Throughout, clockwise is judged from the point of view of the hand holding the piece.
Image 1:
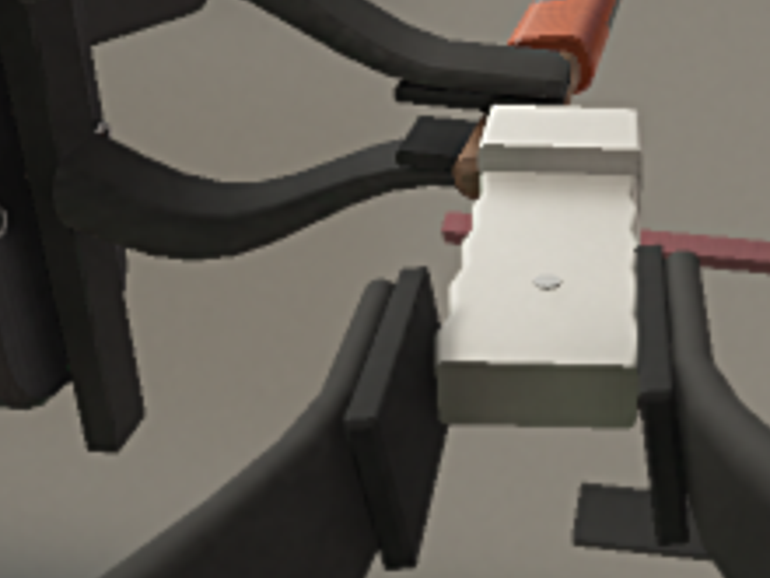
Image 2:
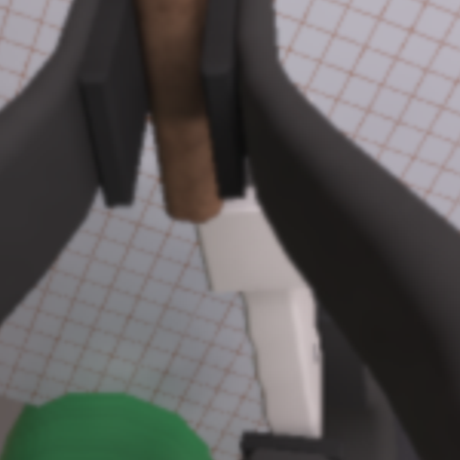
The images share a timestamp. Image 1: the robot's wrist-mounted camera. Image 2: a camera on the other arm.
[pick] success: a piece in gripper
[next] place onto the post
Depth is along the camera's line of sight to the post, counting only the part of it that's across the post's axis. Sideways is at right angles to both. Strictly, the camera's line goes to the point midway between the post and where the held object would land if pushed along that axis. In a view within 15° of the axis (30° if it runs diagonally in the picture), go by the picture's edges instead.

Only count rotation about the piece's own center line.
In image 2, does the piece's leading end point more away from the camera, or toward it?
toward
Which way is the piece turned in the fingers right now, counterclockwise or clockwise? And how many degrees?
clockwise, 8°
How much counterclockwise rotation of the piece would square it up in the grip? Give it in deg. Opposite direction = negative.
8
